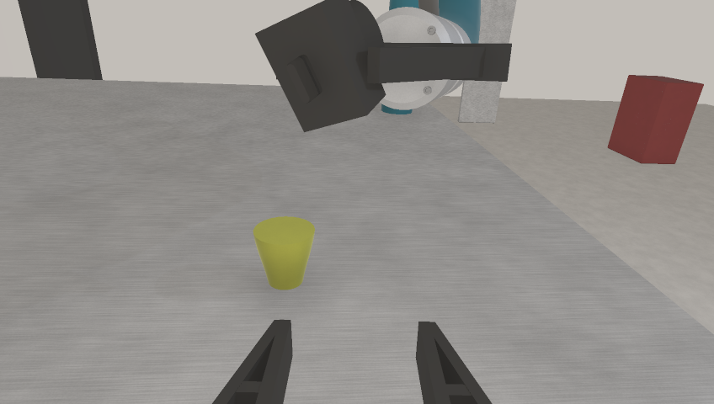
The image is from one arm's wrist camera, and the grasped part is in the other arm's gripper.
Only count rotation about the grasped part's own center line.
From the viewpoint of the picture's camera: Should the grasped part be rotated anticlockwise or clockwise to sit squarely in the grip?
clockwise
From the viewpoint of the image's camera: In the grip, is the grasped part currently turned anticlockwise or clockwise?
anticlockwise
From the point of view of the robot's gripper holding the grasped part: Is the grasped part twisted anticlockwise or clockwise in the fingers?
clockwise
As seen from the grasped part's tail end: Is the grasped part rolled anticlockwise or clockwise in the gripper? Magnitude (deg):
clockwise, 19°
